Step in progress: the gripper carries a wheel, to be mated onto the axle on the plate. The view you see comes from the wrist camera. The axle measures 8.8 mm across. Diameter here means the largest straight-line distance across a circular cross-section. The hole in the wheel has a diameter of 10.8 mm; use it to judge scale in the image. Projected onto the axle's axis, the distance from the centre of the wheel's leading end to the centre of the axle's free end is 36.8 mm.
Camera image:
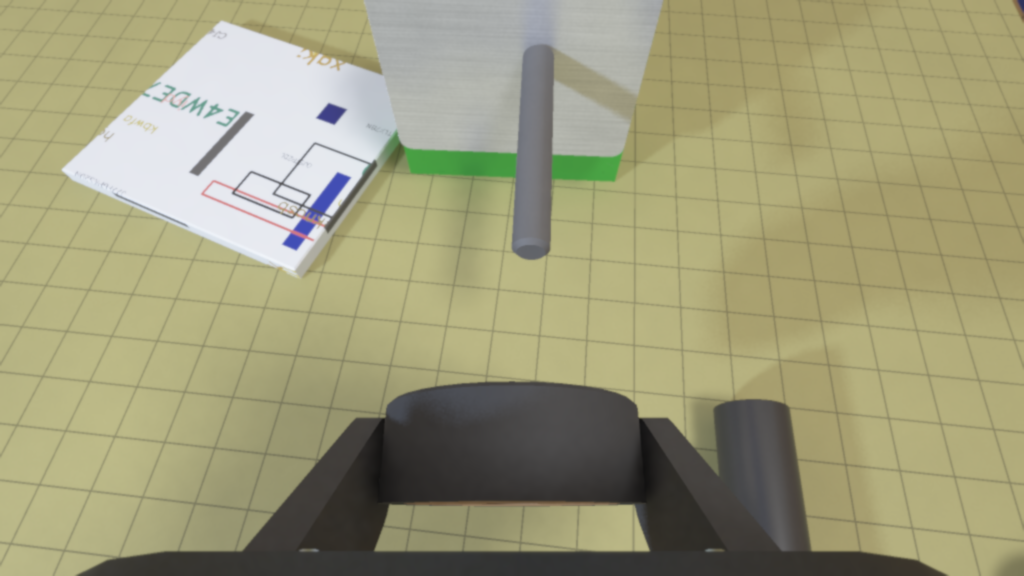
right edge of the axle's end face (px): (545, 253)
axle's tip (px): (530, 252)
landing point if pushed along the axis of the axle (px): (520, 241)
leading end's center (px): (512, 408)
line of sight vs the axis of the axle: 59°
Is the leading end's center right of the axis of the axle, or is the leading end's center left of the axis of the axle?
left
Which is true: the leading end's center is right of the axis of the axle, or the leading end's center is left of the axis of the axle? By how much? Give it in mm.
2.4 mm left
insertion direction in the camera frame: [0.05, -0.88, 0.46]
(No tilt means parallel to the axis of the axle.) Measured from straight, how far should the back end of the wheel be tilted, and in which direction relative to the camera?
5°, toward the camera
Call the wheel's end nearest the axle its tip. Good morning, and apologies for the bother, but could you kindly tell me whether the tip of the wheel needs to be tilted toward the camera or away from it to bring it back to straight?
Away
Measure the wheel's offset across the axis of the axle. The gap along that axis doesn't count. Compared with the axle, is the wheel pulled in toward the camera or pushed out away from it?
Pulled in
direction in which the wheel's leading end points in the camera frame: [0.00, -0.92, 0.39]
